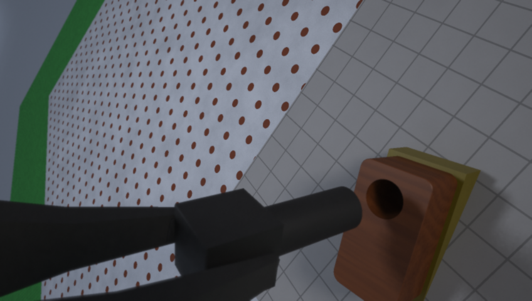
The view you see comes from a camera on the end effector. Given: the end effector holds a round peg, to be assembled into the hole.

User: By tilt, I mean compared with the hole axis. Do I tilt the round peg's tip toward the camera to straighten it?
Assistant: No.
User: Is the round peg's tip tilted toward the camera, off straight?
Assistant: Yes.
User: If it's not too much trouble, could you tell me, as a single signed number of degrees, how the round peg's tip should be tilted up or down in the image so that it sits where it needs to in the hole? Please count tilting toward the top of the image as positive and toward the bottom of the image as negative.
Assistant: -3°
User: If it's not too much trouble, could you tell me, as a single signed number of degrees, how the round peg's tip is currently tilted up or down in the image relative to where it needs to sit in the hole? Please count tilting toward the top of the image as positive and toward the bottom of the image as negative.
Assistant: +3°
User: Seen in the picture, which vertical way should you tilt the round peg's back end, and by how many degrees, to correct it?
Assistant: Up, 3°
